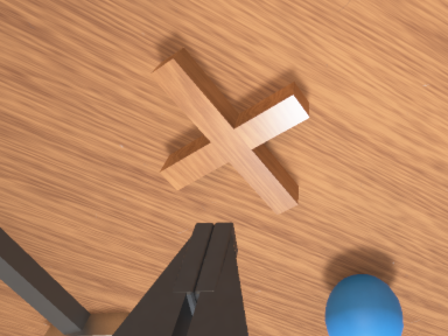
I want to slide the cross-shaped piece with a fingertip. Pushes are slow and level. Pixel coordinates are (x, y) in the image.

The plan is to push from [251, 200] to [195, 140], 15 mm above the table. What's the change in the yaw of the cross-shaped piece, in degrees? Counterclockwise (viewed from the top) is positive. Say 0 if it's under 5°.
-26
